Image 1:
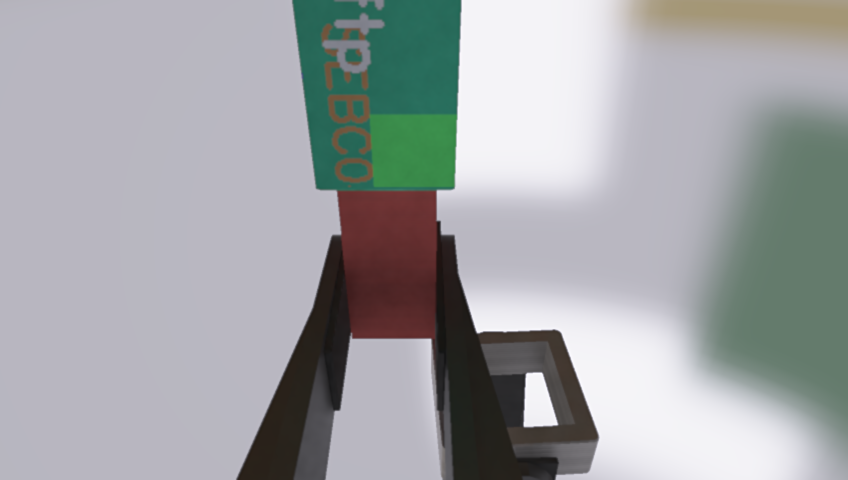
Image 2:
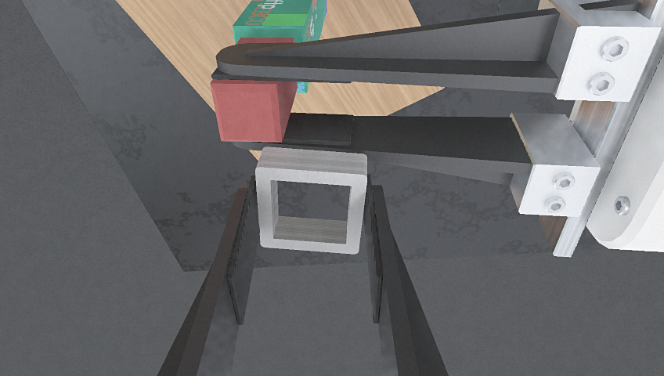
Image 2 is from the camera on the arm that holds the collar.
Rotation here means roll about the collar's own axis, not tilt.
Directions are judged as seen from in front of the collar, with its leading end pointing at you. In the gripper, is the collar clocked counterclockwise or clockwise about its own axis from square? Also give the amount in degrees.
3° counterclockwise

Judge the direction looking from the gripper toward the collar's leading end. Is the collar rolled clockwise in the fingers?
Yes

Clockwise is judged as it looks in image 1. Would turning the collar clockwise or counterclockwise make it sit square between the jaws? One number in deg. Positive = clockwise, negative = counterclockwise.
3
